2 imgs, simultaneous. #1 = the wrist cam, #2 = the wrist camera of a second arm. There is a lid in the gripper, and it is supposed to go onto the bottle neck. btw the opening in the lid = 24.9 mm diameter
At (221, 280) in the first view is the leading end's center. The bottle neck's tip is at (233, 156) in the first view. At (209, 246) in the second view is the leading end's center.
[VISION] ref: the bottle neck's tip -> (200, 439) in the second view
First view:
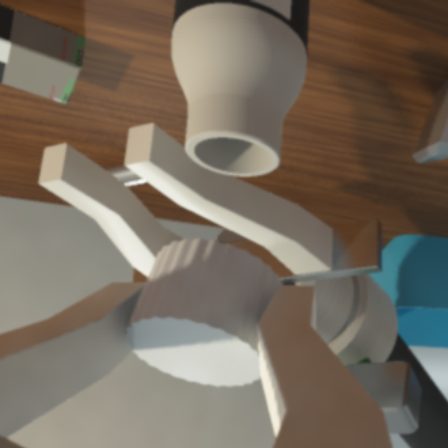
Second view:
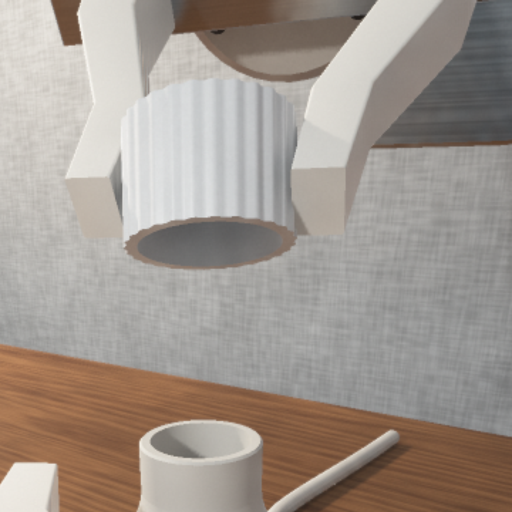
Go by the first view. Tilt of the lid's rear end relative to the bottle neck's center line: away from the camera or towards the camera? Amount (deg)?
towards, 19°
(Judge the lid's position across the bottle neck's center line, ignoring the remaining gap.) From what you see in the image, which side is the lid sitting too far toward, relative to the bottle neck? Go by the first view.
The left
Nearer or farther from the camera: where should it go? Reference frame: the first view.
farther
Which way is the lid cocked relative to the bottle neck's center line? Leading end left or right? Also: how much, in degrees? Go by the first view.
right, 11°
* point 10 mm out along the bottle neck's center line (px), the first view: (231, 193)
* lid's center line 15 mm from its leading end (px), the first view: (202, 335)
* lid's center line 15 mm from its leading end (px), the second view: (208, 156)
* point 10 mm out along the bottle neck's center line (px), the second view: (200, 387)
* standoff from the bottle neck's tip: 33.6 mm
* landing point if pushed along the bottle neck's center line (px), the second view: (210, 431)
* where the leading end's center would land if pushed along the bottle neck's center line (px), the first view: (230, 147)
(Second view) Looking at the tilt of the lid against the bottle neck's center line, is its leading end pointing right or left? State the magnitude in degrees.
0°
